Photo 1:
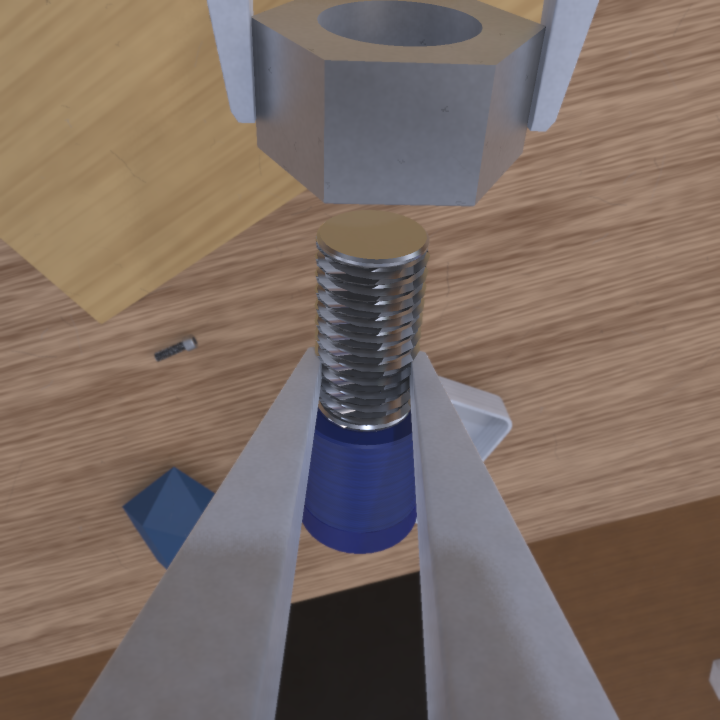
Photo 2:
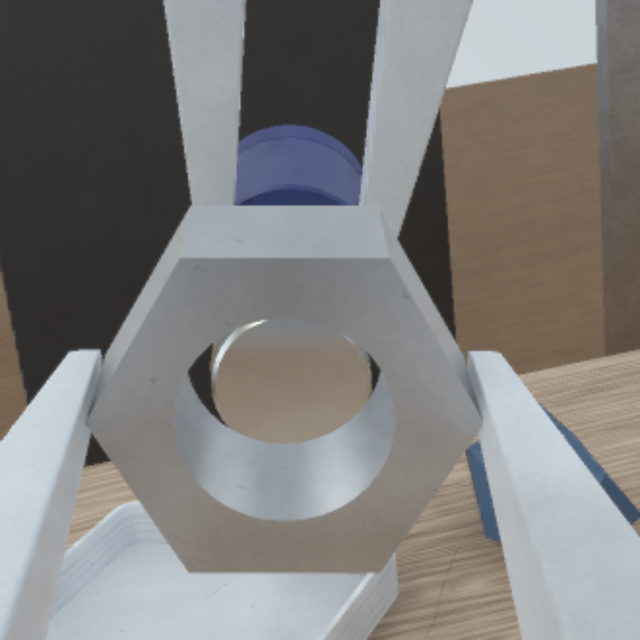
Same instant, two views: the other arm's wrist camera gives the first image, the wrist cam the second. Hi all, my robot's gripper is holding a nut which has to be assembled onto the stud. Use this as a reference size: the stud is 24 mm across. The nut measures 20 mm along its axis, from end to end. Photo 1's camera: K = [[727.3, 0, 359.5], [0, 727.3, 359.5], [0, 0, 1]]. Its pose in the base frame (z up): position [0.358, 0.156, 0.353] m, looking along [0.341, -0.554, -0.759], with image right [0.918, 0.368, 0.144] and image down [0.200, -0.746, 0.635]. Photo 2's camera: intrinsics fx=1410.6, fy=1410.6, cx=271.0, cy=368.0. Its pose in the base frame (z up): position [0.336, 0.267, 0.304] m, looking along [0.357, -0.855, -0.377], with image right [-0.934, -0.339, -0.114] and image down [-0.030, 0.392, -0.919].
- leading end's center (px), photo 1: (390, 151)
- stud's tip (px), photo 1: (373, 233)
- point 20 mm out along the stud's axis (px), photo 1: (378, 136)
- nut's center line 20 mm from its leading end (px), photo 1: (399, 24)
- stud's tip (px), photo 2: (291, 386)
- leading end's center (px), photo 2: (284, 354)
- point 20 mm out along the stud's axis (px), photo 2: (291, 453)
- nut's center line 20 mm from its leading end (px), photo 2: (284, 421)
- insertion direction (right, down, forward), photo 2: [0.01, -0.43, 0.90]
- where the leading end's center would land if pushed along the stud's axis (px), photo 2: (284, 285)
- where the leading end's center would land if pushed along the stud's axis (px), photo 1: (383, 271)
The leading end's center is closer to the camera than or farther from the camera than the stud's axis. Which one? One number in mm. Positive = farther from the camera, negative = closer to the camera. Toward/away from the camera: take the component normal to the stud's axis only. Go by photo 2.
-15.6
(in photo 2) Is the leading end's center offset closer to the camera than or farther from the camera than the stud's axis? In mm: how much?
closer, 15.6 mm
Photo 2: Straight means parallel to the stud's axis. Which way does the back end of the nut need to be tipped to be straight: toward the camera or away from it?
The back end needs to be tipped away from the camera.
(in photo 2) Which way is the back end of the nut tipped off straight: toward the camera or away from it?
The back end is tipped toward the camera.
